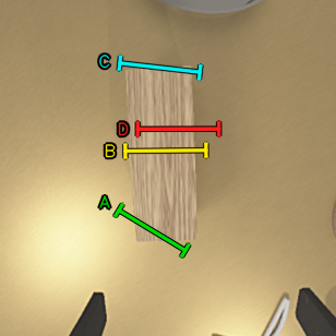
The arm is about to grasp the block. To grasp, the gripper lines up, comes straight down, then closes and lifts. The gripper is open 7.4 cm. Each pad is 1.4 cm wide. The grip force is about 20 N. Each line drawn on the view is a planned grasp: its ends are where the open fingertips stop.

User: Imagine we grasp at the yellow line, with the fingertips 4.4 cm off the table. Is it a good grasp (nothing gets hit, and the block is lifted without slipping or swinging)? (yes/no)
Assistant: yes
